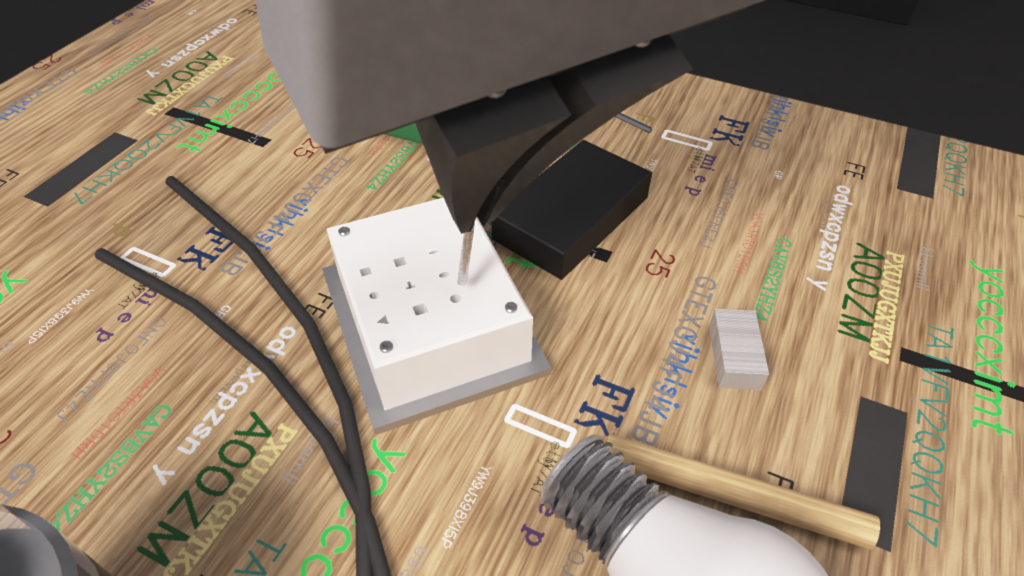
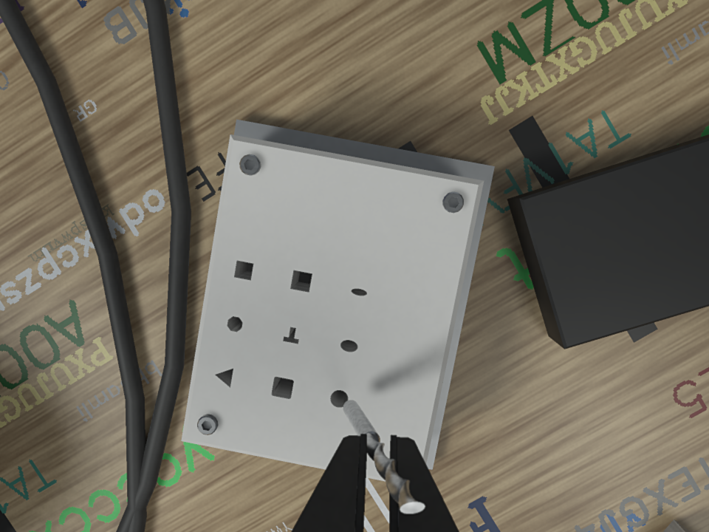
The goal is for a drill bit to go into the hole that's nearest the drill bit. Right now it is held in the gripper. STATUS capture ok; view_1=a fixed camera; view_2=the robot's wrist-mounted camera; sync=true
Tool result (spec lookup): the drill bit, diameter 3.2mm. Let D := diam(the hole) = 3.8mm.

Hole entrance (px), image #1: (455, 298)
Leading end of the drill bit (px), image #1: (461, 283)
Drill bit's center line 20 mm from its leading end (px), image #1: (468, 233)
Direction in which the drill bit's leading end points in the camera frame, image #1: [-0.15, 0.77, 0.62]
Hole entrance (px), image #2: (339, 398)
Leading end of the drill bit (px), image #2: (350, 407)
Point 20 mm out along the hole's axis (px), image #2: (331, 432)
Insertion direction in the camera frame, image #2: [0.05, -0.10, 0.99]
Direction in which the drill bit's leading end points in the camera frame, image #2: [-0.17, -0.04, 0.99]
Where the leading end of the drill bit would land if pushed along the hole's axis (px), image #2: (352, 398)
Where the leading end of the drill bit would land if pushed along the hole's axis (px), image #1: (462, 295)
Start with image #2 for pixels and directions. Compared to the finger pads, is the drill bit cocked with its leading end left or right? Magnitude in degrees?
Left, 12°
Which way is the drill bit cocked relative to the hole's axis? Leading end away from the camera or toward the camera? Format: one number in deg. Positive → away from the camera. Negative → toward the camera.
6
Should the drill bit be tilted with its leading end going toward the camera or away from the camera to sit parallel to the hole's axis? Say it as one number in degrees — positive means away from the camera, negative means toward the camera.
-6
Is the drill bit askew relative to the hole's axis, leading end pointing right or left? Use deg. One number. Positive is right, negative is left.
-11
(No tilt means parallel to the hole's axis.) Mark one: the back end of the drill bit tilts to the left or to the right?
right
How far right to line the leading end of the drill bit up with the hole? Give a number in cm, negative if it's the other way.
-0.3
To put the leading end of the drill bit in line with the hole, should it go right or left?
Left
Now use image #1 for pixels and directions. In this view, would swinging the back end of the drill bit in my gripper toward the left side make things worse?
No
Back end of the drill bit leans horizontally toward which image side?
Right
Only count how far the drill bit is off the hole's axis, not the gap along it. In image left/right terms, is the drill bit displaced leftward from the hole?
No
